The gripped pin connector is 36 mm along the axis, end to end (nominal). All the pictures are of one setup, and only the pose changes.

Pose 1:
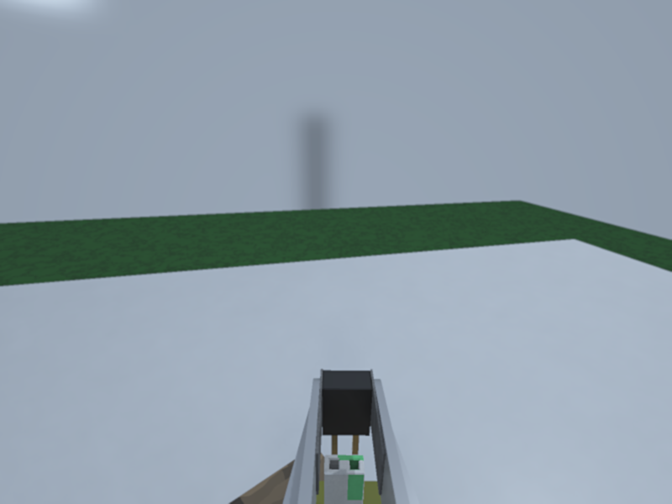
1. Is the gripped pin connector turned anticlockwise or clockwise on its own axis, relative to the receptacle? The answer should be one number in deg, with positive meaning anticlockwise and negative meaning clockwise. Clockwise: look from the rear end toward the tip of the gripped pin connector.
0.0

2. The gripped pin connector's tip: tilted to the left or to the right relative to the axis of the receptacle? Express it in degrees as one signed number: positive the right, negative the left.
0.0

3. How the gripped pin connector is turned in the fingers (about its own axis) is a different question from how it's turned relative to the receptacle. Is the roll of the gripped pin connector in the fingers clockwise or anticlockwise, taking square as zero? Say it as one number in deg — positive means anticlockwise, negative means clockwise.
0.0
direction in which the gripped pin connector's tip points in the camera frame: [-0.01, 0.93, 0.36]

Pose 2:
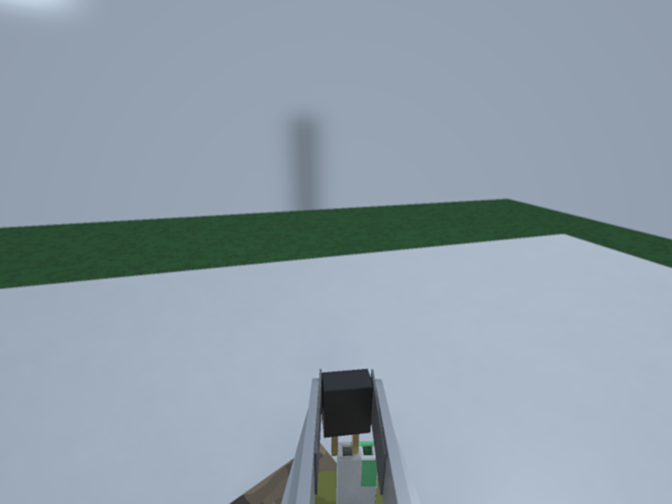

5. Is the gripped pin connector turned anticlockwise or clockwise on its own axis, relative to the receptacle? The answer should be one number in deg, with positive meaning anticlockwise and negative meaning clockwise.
+5.6

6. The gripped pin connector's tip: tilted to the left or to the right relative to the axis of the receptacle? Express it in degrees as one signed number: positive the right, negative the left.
-0.4

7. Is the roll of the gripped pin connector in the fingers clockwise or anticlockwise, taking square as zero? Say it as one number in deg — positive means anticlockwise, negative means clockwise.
+7.4
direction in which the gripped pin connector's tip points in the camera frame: [-0.01, 0.93, 0.36]

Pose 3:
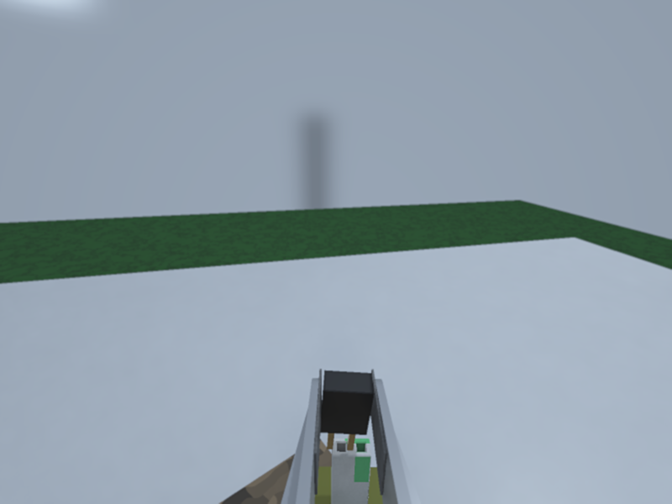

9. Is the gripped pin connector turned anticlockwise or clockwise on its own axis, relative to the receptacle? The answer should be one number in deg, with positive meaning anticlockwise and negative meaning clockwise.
0.0

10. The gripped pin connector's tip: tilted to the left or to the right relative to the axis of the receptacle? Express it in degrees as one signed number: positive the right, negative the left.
-4.1

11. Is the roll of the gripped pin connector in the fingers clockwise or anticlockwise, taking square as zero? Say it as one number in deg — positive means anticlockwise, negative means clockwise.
-0.1
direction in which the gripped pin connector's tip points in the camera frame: [-0.08, 0.90, 0.43]

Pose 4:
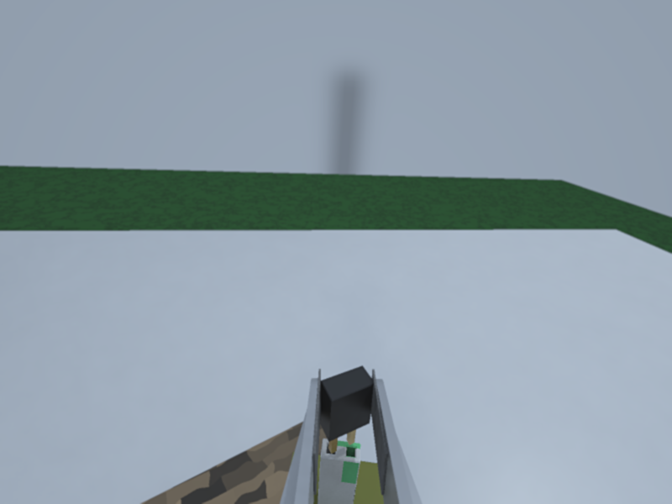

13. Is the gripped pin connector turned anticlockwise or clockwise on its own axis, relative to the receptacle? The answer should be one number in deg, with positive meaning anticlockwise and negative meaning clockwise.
+31.9

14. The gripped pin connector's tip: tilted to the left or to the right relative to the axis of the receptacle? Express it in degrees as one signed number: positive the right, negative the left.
+0.4

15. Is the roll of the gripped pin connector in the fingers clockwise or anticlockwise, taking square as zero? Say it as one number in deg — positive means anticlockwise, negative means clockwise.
+26.3
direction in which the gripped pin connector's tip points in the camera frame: [-0.05, 0.89, 0.45]
